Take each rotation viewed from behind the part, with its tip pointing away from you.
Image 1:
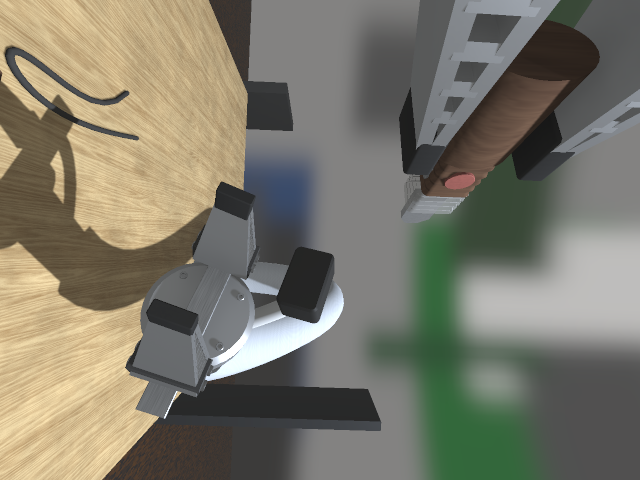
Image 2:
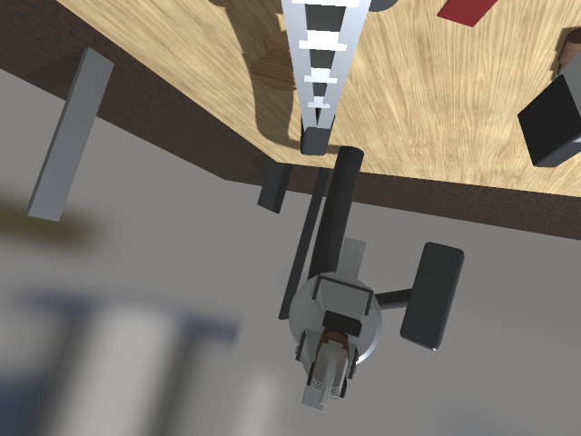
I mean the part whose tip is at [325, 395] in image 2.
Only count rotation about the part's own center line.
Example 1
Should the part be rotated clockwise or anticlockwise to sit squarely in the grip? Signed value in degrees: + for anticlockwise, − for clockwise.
-0.6
